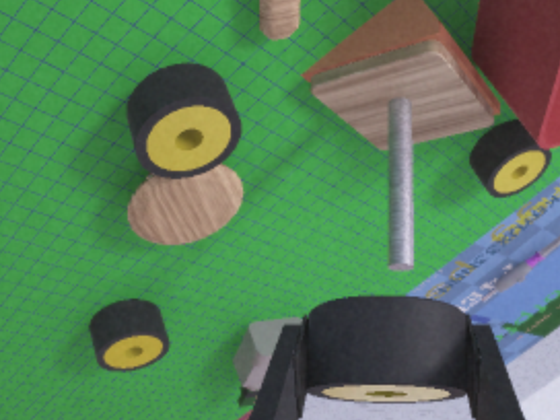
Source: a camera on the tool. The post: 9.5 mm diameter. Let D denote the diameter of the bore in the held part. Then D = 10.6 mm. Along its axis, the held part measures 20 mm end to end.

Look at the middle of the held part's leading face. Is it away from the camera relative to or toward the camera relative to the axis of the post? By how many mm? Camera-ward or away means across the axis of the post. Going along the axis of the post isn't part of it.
Can't tell exactly from this view: probably between 76.0 mm toward and 65.0 mm toward. I'd look again from closer, or from another side.
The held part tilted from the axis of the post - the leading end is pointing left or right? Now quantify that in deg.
1 deg right
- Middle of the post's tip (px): (401, 267)
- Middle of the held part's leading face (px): (387, 315)
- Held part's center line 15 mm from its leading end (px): (386, 373)
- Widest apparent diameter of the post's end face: 26 px
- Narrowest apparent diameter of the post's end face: 8 px
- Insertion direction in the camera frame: [0.00, -0.94, 0.33]
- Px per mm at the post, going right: 2.7
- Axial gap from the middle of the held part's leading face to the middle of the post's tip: 33.4 mm
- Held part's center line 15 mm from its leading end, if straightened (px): (387, 373)
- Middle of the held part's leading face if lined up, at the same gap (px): (401, 358)
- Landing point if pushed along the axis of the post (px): (387, 193)
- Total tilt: 1 deg
